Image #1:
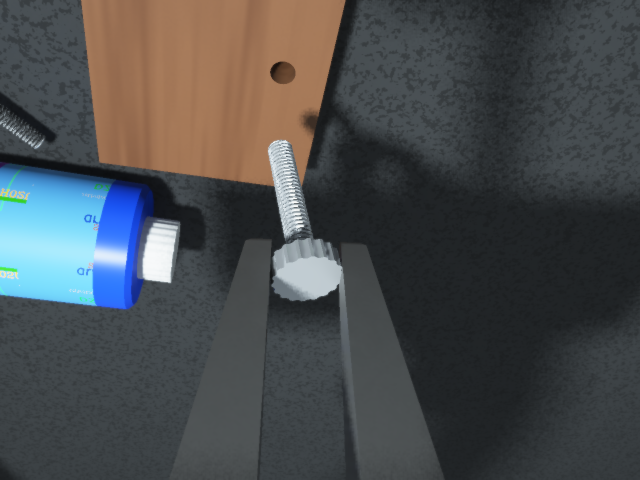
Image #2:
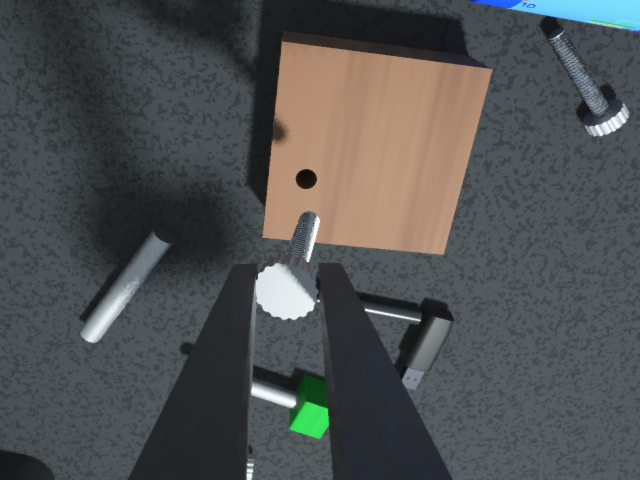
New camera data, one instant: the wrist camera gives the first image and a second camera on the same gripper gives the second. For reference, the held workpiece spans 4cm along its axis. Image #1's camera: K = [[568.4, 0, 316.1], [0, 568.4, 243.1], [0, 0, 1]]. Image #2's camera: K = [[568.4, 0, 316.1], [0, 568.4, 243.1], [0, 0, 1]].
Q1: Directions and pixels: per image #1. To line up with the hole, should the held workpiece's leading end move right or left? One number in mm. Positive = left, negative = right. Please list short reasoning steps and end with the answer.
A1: Tip at [279, 148], hole at [282, 73]
Gap along the axis ≈ 33.2 mm
Pushed straight in, it lands at [283, 74]
Its miss has a component of 0.8 px right
Scale that way ≈ 3.59 px/mm
Offset = 0.8 / 3.59 = 0.2 mm
Final answer: 0.2
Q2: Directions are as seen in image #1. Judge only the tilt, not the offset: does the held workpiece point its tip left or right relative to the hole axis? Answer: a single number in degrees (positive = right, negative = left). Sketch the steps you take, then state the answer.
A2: Tip at [279, 148]
30 mm back along its center line: [299, 242]
If it were straight, that would be at [275, 240]
The difference has a component of 24.7 px right
At about 4.86 px/mm, that's 24.7 / 4.86 = 5.1 mm
Its rear end leans asin(5.1 / 30) = 10° that way, so its tip points left
Final answer: -10
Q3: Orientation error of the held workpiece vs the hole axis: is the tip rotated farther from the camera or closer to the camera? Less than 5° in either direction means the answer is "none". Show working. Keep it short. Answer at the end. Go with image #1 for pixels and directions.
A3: Tip at [279, 148]
30 mm back along its center line: [299, 242]
If it were straight, that would be at [275, 240]
The difference has a component of 2.2 px farther from the camera
At about 3.28 px/mm, that's 2.2 / 3.28 = 0.7 mm
Its rear end leans asin(0.7 / 30) = 1° that way, so its tip points closer to the camera
Final answer: none
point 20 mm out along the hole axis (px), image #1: [280, 115]
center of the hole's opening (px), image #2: [306, 179]
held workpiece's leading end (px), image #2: [309, 220]
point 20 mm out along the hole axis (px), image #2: [308, 202]
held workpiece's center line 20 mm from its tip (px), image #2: [299, 251]
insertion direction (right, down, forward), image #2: [-0.05, -0.46, 0.89]
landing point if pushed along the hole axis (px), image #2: [305, 178]
